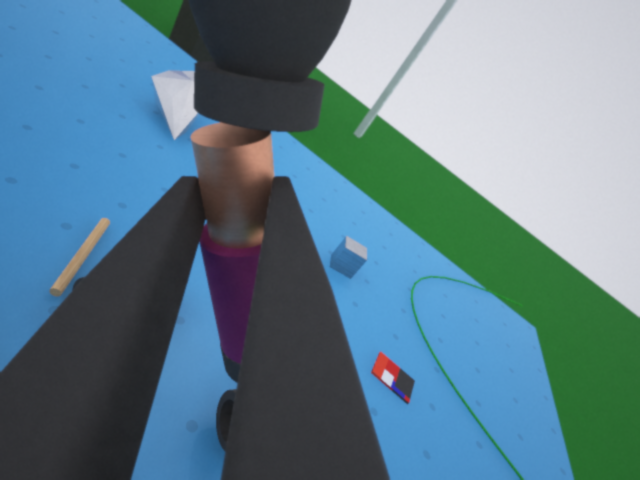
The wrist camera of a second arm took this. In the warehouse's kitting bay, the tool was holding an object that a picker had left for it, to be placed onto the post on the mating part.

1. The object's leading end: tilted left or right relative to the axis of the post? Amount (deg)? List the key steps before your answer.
Leading end at (257, 115)
20 mm back along its center line: (267, 9)
If it were straight, that would be at (247, 7)
The difference has a component of 20.4 px right
At about 5.34 px/mm, that's 20.4 / 5.34 = 3.8 mm
Its back end leans asin(3.8 / 20) = 11° that way, so its leading end points left
So: left, 11 degrees
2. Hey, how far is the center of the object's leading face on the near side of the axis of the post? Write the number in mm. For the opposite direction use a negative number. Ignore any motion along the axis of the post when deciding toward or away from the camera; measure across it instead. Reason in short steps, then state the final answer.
Leading end at (257, 115), post at (231, 133)
Gap along the axis ≈ 2.8 mm
Pushed straight on, it lands at (258, 128)
Its miss has a component of 2.5 px to the far side
Scale that way ≈ 1.5 px/mm
Offset = 2.5 / 1.5 = 1.7 mm
So: -1.7
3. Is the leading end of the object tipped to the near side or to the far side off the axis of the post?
near side
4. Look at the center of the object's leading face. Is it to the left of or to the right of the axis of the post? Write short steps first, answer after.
Leading end at (257, 115), post at (231, 133)
Gap along the axis ≈ 2.8 mm
Pushed straight on, it lands at (258, 128)
Its miss has a component of 27.6 px right
Scale that way ≈ 4.73 px/mm
Offset = 27.6 / 4.73 = 5.8 mm
So: right
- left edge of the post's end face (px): (190, 136)
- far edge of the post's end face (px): (231, 121)
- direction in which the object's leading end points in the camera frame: [-0.16, 0.88, 0.45]
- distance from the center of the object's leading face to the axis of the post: 6.1 mm
